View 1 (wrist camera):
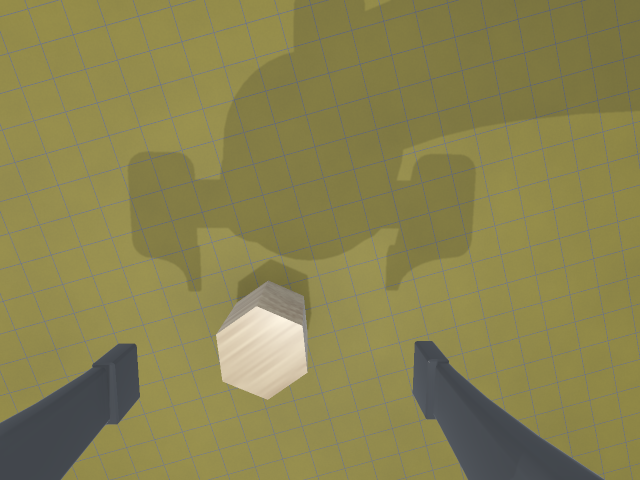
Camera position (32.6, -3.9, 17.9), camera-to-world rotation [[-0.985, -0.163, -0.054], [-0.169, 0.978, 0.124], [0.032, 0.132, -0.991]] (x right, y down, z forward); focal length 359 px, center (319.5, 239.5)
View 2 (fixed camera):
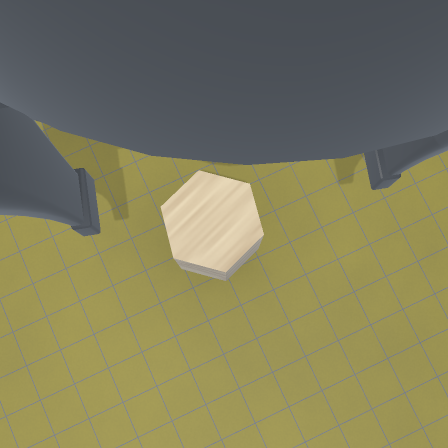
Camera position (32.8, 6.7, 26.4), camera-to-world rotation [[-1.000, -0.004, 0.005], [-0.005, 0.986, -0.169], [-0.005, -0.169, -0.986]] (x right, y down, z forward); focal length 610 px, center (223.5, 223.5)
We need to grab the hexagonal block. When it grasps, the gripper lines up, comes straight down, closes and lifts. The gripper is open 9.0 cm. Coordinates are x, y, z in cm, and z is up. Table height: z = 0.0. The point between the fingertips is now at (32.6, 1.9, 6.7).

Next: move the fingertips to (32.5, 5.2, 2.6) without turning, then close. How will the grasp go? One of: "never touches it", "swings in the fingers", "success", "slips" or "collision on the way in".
slips
